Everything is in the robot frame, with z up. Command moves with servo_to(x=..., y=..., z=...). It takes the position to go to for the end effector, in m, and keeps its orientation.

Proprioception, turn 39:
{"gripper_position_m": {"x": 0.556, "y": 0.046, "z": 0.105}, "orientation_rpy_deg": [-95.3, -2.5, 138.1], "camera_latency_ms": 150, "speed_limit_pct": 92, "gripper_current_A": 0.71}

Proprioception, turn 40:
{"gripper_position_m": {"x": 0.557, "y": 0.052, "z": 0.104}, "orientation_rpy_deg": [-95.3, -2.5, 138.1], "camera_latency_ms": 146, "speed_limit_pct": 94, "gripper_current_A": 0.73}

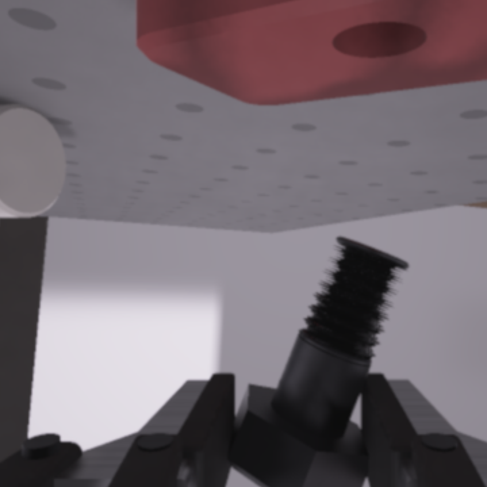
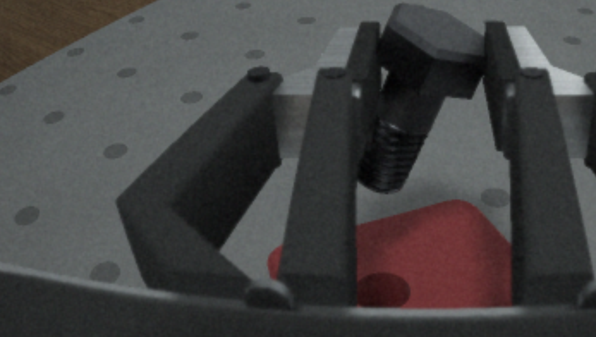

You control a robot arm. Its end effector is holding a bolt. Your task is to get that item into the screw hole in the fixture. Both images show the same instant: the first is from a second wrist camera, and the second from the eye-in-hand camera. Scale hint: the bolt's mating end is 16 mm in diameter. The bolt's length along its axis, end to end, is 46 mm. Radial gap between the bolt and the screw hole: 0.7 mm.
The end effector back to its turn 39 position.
servo_to(x=0.556, y=0.046, z=0.105)
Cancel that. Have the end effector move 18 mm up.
servo_to(x=0.557, y=0.052, z=0.122)
